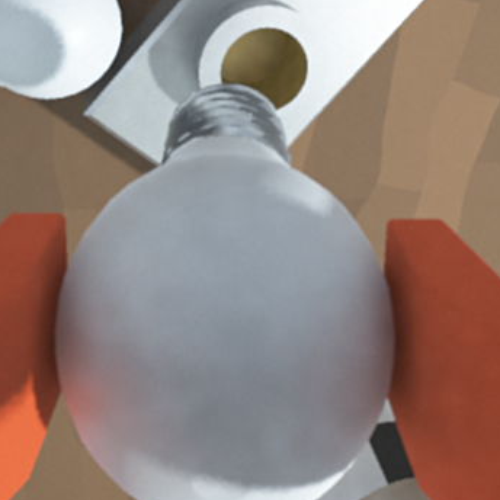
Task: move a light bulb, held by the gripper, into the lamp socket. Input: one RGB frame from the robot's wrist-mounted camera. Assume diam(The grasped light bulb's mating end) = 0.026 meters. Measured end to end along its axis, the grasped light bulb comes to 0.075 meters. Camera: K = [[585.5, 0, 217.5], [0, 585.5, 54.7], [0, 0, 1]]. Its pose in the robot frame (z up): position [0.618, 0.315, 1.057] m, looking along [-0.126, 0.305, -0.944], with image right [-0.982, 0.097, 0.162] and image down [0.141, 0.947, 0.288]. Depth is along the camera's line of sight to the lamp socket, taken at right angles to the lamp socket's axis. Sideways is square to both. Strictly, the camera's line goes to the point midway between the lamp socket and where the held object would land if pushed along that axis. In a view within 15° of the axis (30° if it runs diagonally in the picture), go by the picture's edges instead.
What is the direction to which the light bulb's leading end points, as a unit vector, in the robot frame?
[-0.18, -0.02, -0.98]
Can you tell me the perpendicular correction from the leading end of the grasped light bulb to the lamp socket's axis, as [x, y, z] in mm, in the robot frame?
[-18.9, 1.9, 0.0]
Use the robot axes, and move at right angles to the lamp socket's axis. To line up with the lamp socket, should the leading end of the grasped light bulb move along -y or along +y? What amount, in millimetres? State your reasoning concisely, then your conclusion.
Move right ≈ 16.5 mm, along [-0.92, -0.40, 0.00]
Move to the far side ≈ 9.3 mm, along [-0.40, 0.92, 0.00]
y: 16.5 × -0.4 + 9.3 × 0.92 = 2.0 mm
=> +y, 2.0 mm
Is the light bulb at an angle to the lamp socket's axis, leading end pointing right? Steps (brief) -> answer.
Leading end at (226, 135)
50 mm back along its center line: (224, 297)
If it were straight, that would be at (289, 284)
The difference has a component of 62.1 px left
At about 7.16 px/mm, that's 62.1 / 7.16 = 8.7 mm
Its tail end leans asin(8.7 / 50) = 10° that way, so its leading end points right
=> yes
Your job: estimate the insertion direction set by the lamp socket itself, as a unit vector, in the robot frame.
[0.00, 0.00, -1.00]
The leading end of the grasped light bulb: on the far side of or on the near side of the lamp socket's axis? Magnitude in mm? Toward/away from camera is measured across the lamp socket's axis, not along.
near side, 9.3 mm
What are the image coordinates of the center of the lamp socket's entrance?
(264, 71)
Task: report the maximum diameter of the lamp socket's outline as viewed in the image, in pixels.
90 px
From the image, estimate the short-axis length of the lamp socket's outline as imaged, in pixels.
83 px
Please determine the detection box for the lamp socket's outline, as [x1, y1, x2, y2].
[220, 27, 308, 112]
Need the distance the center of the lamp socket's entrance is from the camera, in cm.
17.2 cm
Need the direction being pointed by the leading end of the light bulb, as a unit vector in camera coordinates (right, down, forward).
[0.02, -0.32, 0.95]
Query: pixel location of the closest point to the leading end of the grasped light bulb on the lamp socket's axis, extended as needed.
(309, 129)
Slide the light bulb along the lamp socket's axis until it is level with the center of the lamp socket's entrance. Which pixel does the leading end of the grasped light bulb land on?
(200, 74)
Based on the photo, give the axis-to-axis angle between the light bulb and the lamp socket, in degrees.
11°
